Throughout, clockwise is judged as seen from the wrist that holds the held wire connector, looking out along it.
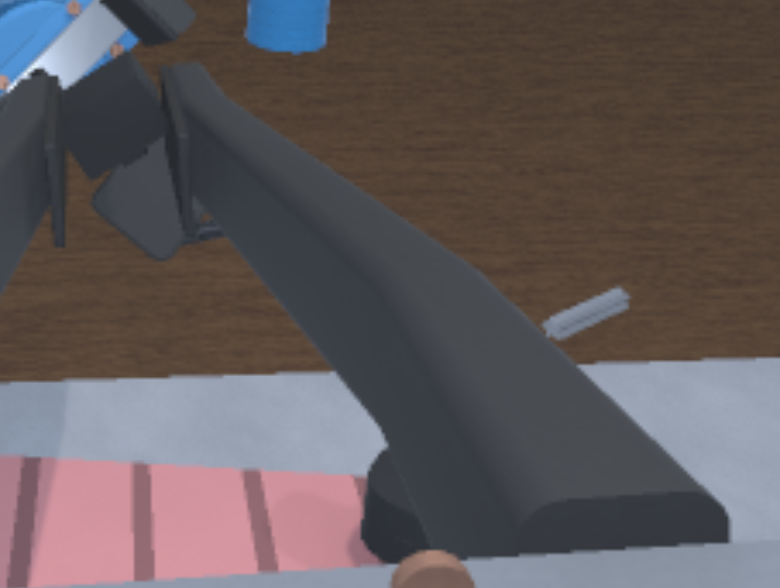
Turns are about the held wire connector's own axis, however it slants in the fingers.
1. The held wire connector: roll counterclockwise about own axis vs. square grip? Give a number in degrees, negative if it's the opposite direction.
29
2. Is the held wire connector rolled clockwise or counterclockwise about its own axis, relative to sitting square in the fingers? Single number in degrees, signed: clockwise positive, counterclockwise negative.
-29
